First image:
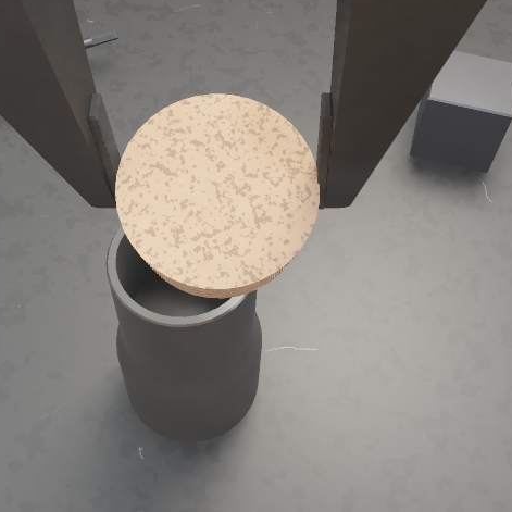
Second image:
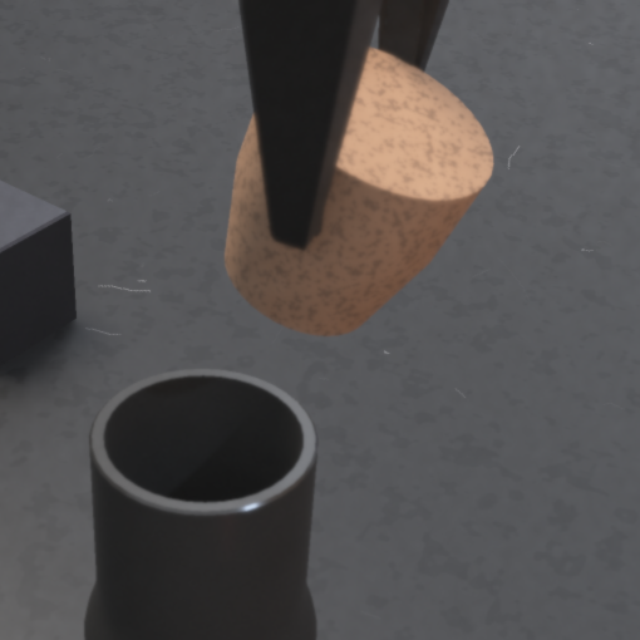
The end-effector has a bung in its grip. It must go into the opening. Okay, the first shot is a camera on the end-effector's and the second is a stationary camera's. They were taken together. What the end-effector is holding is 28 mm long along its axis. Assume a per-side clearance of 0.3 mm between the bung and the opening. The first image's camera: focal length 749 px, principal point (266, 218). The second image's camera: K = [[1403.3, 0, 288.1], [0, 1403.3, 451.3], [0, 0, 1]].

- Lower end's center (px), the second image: (298, 278)
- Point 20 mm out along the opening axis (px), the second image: (206, 322)
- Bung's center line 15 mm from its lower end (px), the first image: (219, 211)
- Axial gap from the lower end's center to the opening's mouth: 25.0 mm

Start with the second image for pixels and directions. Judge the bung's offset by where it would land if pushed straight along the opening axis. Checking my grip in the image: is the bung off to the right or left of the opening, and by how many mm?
Right, 12.4 mm

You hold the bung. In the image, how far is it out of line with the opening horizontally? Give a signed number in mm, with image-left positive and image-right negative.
-12.4 mm

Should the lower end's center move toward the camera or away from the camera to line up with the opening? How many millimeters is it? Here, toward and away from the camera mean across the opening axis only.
4.1 mm toward

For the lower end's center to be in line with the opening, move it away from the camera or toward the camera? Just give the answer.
Toward

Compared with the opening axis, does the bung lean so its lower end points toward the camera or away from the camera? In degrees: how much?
7.1° away

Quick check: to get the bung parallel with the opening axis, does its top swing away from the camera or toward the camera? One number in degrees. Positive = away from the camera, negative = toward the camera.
+7.1
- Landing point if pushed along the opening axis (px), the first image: (220, 298)
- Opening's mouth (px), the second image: (204, 435)
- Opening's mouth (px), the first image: (183, 257)

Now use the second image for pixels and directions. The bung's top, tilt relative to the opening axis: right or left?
Right

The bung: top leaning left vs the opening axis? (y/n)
No
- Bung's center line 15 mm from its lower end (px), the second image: (342, 195)
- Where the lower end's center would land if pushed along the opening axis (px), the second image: (289, 421)
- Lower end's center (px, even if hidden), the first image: (219, 232)

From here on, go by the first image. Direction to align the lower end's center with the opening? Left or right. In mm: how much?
7.5 mm left

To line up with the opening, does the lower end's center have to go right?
No
